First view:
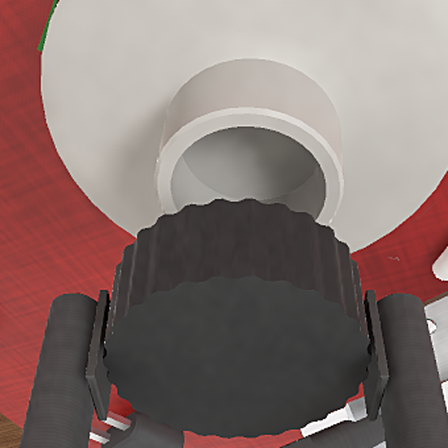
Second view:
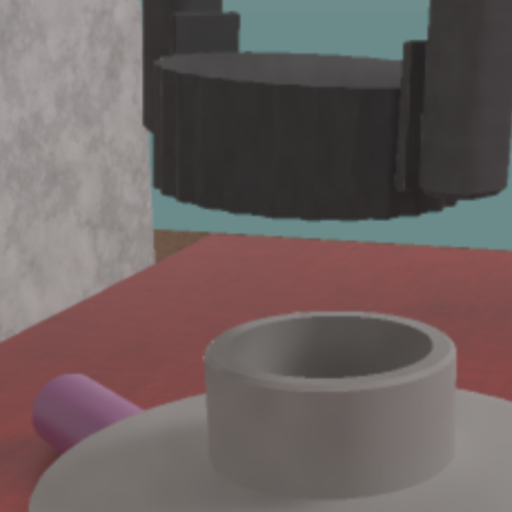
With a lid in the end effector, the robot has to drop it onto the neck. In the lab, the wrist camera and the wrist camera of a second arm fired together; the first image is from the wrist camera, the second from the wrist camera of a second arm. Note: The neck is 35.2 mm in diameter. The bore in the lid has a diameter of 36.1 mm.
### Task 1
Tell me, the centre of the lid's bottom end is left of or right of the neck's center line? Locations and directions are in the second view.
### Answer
Left
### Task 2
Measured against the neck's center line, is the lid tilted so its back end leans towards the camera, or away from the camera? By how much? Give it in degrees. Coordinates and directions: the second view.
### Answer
1° towards
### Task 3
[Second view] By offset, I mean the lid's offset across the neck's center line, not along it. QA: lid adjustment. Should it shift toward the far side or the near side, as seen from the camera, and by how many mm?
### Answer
Far side, 1.4 mm
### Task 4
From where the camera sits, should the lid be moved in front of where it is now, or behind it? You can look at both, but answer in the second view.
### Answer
behind
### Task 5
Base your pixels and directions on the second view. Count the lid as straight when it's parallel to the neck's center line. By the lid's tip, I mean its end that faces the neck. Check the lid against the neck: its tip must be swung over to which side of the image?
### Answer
Right
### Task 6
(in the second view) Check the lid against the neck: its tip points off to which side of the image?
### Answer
Left
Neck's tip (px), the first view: (248, 193)
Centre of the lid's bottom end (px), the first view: (237, 295)
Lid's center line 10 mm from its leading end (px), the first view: (237, 340)
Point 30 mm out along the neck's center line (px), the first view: (239, 317)
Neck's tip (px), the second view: (330, 344)
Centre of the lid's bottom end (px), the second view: (309, 186)
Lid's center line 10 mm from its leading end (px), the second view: (311, 111)
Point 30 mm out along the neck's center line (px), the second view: (326, 130)
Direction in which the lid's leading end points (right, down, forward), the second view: [-0.05, 0.96, 0.28]
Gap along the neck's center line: 0.0227 m
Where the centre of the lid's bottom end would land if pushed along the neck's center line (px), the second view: (312, 347)
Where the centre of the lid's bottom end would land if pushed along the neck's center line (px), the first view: (243, 204)
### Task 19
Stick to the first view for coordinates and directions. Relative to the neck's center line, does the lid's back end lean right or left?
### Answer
Right
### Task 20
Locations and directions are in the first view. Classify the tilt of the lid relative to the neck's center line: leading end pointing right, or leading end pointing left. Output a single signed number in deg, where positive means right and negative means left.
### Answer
-3
